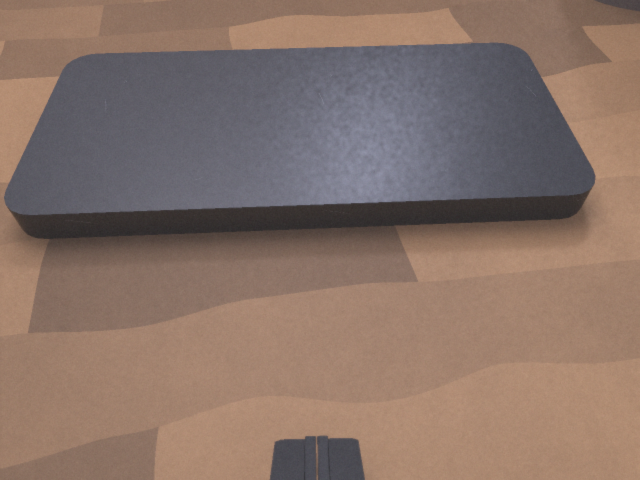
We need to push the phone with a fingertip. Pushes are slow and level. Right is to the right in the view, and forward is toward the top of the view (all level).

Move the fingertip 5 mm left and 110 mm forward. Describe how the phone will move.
It slides along with almost no turn.

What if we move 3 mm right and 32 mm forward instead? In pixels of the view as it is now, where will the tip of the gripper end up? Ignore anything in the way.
(331, 302)
